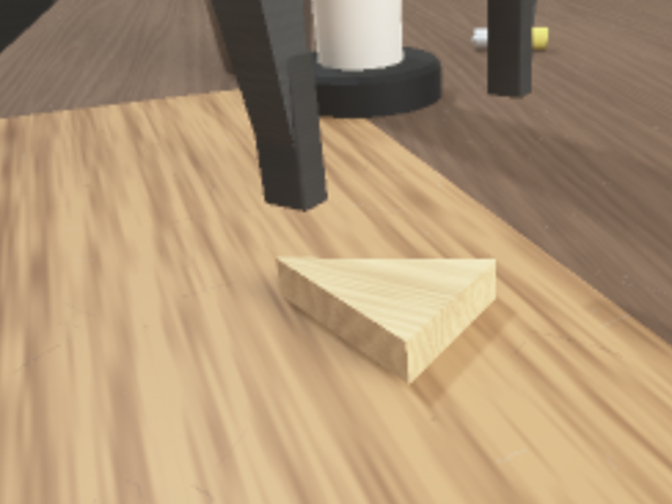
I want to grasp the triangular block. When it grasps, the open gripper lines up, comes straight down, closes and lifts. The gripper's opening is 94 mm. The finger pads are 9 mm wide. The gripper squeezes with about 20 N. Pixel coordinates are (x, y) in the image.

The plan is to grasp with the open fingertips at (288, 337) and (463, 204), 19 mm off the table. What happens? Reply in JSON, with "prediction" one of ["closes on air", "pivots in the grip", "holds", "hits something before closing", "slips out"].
{"prediction": "closes on air"}
